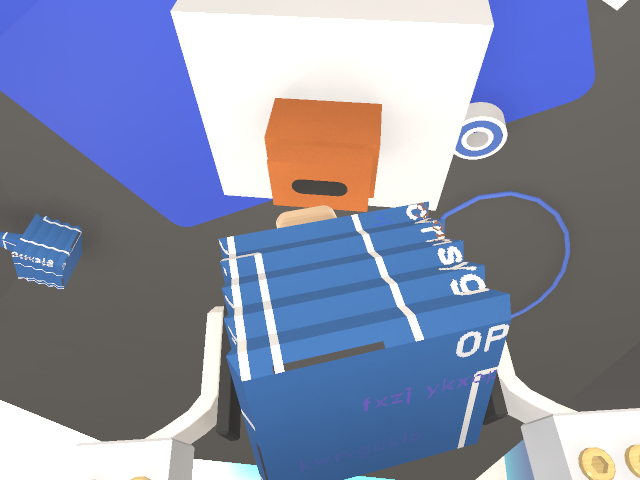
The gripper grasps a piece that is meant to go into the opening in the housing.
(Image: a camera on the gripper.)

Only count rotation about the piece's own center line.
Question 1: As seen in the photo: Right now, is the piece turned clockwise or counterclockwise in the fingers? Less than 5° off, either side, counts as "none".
none
